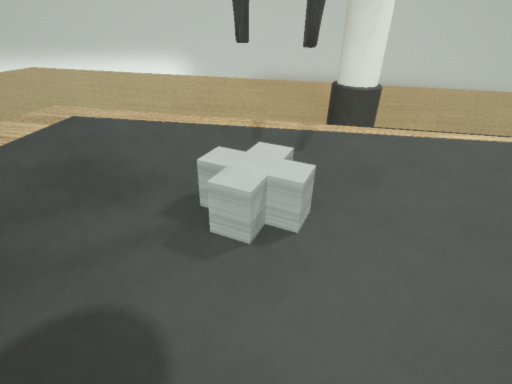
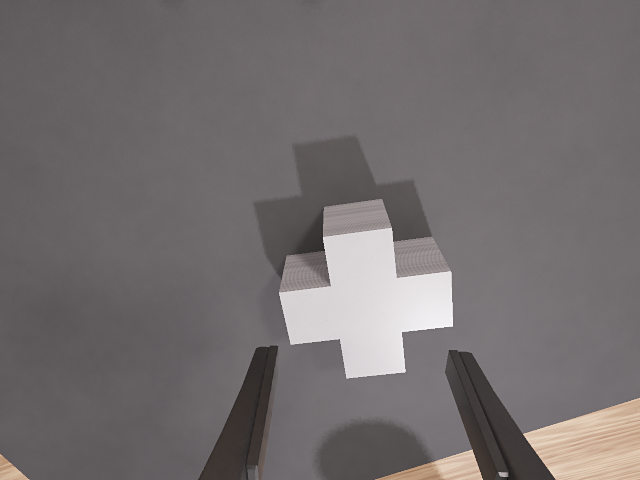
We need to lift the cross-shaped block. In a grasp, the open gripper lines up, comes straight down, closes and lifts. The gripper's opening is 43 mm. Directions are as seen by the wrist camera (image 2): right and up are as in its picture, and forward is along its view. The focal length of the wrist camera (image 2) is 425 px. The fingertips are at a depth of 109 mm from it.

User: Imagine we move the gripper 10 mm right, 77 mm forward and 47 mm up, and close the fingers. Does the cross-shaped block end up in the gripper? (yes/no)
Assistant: no

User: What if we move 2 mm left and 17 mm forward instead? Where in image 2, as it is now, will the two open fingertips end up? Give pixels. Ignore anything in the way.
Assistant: (279, 340) and (423, 344)

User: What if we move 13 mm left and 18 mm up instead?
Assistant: (229, 287) and (396, 291)

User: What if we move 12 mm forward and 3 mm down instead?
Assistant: (283, 354) and (434, 358)

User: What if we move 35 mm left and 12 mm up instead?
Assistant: (141, 309) and (308, 313)

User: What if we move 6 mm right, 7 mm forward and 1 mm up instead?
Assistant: (301, 344) and (459, 348)

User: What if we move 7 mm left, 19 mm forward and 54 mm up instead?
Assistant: (263, 160) and (405, 163)

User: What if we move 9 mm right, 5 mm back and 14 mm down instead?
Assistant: (314, 416) and (490, 421)
